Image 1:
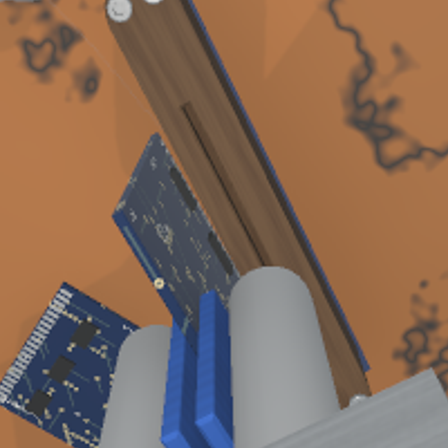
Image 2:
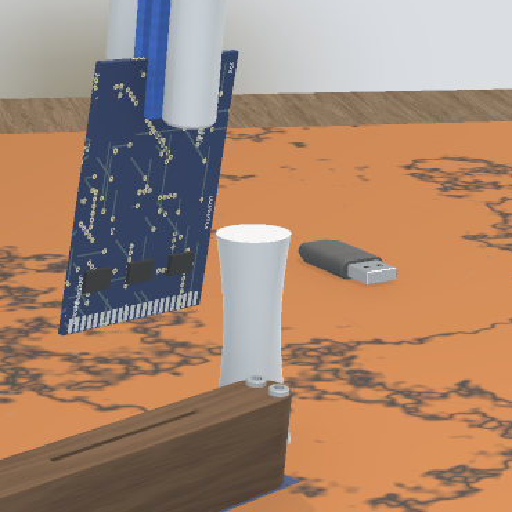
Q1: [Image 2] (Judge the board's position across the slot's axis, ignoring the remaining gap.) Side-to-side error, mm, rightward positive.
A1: -0.8 mm
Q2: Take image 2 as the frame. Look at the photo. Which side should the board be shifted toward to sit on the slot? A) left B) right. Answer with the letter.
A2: B
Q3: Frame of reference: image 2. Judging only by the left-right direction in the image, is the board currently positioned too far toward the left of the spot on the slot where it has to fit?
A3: Yes
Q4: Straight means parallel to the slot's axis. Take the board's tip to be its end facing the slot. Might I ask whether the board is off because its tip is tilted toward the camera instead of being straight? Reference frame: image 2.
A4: Yes
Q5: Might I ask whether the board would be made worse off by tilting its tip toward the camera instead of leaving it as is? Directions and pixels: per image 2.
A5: Yes
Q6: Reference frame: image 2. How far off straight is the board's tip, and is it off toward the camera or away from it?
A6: 2°, toward the camera
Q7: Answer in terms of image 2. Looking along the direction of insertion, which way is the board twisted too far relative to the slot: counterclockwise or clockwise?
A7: counterclockwise
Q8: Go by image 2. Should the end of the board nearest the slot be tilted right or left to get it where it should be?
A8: right
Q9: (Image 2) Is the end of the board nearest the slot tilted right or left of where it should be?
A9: left
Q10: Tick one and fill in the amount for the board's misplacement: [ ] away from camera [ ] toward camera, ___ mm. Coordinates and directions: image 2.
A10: Away from camera, 4.4 mm
